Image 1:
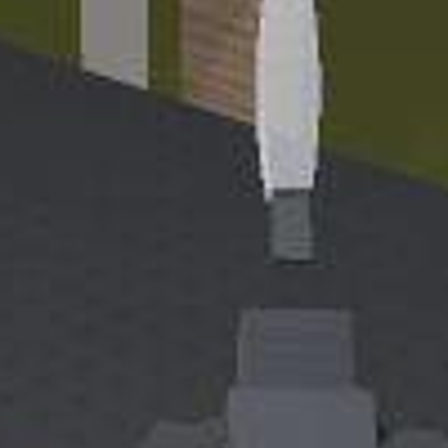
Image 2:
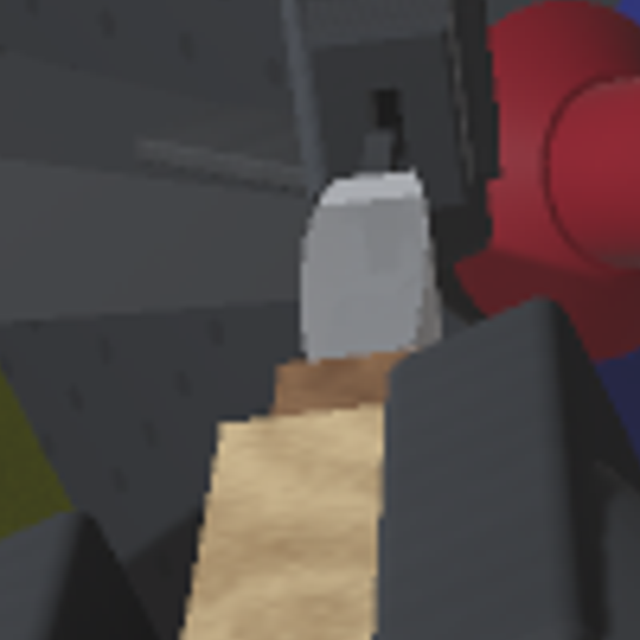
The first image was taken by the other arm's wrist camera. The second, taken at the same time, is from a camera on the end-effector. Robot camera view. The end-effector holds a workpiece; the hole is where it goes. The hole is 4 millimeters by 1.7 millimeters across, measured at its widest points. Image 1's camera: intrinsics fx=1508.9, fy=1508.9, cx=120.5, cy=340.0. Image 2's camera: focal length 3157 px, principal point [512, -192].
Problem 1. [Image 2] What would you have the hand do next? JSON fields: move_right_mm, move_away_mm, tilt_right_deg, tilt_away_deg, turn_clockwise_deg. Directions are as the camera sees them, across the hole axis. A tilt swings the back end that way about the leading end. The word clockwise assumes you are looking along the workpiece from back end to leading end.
{"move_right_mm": 0.0, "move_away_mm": 0.0, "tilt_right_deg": 0, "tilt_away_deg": 0, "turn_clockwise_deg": 0}
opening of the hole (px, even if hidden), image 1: [292, 324]
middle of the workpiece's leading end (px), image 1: [291, 261]
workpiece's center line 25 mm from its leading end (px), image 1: [286, 46]
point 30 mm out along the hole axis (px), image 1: [286, 60]
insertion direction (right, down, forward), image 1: [-0.03, 0.91, -0.40]
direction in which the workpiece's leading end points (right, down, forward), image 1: [-0.03, 0.91, -0.40]
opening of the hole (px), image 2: [386, 126]
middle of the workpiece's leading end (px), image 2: [383, 166]
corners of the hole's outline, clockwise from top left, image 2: [365, 91], [398, 87], [407, 161], [375, 165]
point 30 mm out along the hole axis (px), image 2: [372, 337]
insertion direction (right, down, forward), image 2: [-0.02, -0.20, 0.98]
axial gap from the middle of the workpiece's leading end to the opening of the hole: 7 mm
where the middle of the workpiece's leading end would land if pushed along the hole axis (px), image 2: [386, 126]
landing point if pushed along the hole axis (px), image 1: [292, 324]
